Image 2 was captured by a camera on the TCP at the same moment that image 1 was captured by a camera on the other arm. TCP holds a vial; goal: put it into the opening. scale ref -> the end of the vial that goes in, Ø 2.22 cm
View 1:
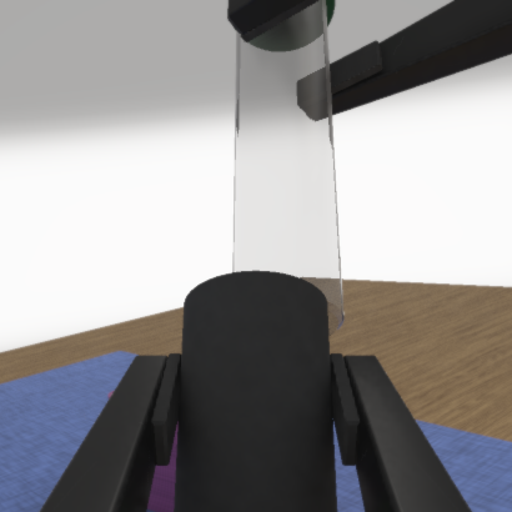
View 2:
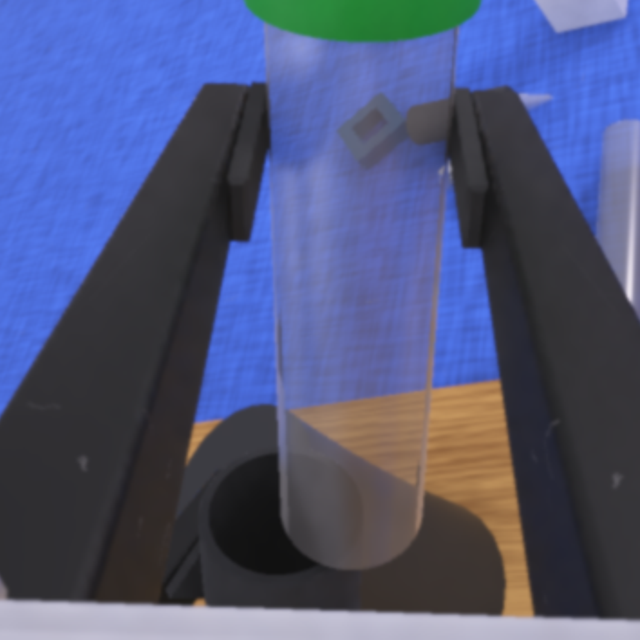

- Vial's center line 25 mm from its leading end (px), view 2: [353, 395]
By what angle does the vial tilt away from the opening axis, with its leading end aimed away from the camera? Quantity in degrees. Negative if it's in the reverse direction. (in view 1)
0
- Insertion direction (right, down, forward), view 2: [-0.02, 0.87, 0.49]
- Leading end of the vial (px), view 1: [287, 325]
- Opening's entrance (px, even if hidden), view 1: [255, 306]
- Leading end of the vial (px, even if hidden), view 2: [351, 510]
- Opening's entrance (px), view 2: [281, 509]
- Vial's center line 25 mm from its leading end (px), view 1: [285, 219]
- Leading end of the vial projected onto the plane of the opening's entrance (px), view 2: [351, 511]
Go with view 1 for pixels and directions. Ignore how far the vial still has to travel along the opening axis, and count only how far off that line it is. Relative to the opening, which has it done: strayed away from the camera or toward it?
away
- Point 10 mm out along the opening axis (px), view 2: [279, 466]
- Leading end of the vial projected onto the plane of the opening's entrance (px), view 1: [287, 327]
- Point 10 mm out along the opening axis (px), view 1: [255, 259]
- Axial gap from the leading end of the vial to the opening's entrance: 0 mm
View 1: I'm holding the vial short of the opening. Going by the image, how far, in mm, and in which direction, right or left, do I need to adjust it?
6 mm, left
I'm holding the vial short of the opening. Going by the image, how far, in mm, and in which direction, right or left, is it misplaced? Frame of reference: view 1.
6 mm, right
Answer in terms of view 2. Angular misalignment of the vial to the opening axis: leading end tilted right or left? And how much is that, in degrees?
0°
